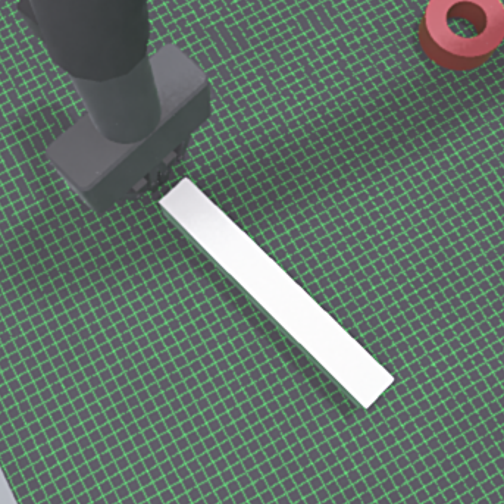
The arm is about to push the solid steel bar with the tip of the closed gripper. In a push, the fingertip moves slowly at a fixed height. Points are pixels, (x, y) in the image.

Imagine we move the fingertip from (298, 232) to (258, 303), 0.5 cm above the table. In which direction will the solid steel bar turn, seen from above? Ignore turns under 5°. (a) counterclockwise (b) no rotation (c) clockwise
a
